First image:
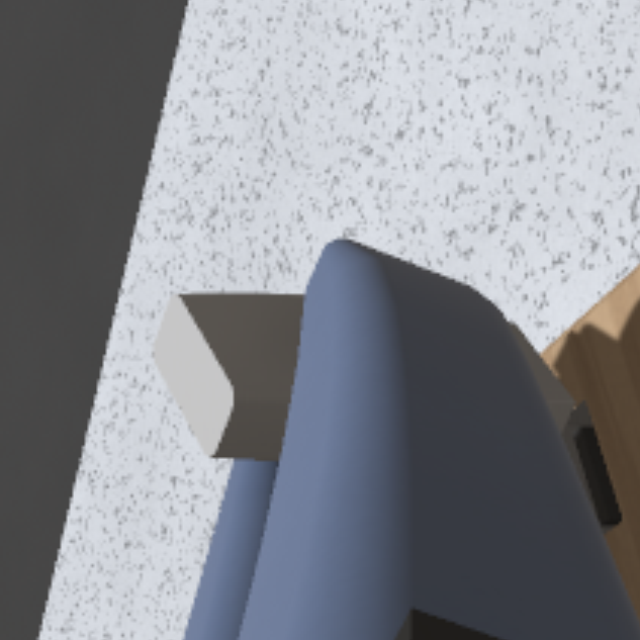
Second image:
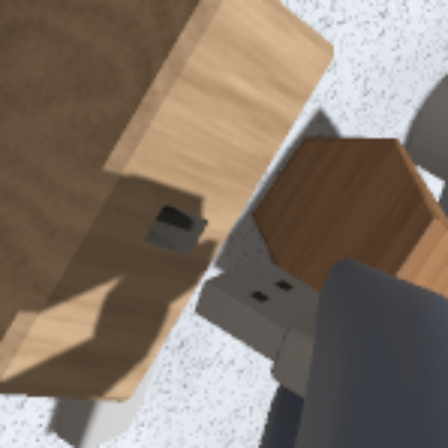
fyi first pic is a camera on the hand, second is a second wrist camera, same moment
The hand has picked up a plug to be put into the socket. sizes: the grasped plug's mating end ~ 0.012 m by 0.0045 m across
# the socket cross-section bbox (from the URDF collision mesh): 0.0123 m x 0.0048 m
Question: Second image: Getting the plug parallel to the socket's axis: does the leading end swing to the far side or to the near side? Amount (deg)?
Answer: near side, 1°
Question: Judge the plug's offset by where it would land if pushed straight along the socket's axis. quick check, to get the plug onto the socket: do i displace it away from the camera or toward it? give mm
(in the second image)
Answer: toward the camera, 7.9 mm
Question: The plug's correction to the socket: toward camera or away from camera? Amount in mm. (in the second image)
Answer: Toward camera, 7.9 mm.
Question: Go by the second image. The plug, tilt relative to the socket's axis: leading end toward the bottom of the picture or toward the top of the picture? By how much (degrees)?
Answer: down, 1°
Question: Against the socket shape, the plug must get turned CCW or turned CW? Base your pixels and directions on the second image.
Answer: CW
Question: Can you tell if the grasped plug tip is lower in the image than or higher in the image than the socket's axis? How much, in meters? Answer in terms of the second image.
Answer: lower, 0.0019 m
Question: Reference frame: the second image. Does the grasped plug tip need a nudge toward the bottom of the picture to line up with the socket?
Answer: no
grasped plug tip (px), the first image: (537, 380)
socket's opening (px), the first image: (589, 470)
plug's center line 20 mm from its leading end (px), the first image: (346, 377)
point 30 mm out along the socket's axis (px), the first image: (304, 466)
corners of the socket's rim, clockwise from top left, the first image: (556, 423), (585, 398), (623, 520), (592, 543)
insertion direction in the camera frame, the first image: [0.82, 0.04, 0.58]
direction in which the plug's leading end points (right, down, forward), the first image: [0.83, 0.02, 0.56]
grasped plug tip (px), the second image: (227, 283)
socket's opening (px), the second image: (177, 231)
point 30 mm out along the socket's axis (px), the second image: (392, 371)
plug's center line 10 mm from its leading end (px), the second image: (296, 325)
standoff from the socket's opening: 0.0053 m
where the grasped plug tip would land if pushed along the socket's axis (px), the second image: (192, 260)
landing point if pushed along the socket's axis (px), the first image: (583, 383)
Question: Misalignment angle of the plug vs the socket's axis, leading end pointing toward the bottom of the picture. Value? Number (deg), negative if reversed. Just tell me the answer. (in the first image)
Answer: -1
